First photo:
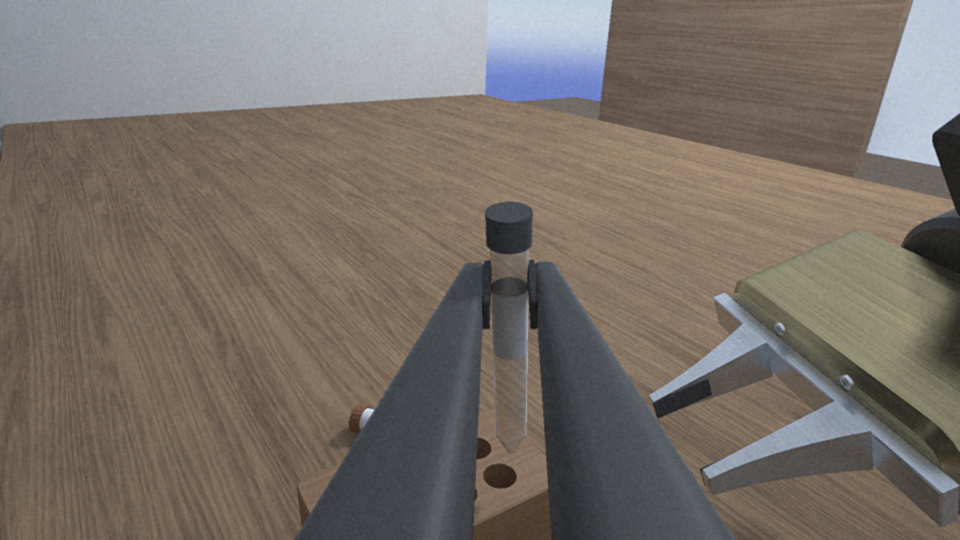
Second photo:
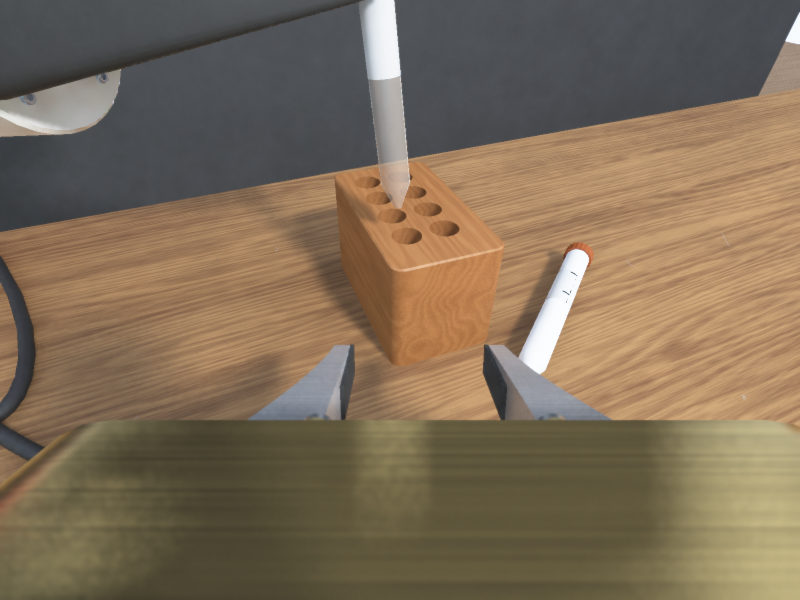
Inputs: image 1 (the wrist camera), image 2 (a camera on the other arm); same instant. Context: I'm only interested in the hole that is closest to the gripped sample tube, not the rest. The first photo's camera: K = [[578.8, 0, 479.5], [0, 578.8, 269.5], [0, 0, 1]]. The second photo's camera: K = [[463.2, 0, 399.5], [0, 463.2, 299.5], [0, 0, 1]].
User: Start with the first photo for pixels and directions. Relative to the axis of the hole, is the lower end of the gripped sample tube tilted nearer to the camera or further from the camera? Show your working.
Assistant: Lower end at (511, 451)
50 mm back along its center line: (510, 330)
If it were straight, that would be at (520, 318)
The difference has a component of 11.2 px nearer to the camera
At about 1.71 px/mm, that's 11.2 / 1.71 = 6.5 mm
Its rear end leans asin(6.5 / 50) = 7° that way, so its lower end points further from the camera
Answer: Further

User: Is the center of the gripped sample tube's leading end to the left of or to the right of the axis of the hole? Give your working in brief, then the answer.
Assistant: Lower end at (511, 451), hole at (499, 475)
Gap along the axis ≈ 13.7 mm
Pushed straight in, it lands at (509, 482)
Its miss has a component of 9.7 px to the right
Scale that way ≈ 2.93 px/mm
Offset = 9.7 / 2.93 = 3.3 mm
Answer: Right

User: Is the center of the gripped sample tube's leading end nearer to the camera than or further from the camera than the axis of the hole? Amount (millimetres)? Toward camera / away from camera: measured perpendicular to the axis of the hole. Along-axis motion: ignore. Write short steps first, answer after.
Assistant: The first photo: lower end at (511, 451), hole at (499, 475)
The second photo: lower end at (398, 207), hole at (406, 235)
Let g be the gap along the axis, d the offset away from the first photo's camera, and s the offset to the right in the first photo
s ≈ 3.3 mm
In the first photo it looks 8.0 mm out along the axis: 0.72 g + 0.69 d - 0.01 s = 8.0
In the second photo it looks -3.4 mm across the axis (right is positive): 0.97 d - 0.25 s = -3.4
Solving: g = 13.7 mm, d = -2.7 mm
Answer: Nearer, 2.7 mm
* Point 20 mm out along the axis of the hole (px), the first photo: (502, 429)
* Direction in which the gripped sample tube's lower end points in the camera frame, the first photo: [0.04, 0.85, 0.52]
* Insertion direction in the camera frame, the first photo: [-0.03, 0.91, 0.41]
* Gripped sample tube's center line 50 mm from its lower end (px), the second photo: (381, 51)
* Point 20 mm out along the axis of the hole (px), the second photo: (408, 187)
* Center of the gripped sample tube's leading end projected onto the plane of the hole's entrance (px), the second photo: (397, 239)

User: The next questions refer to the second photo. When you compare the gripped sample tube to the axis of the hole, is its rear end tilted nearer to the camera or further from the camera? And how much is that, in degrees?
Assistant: Further, 5 deg
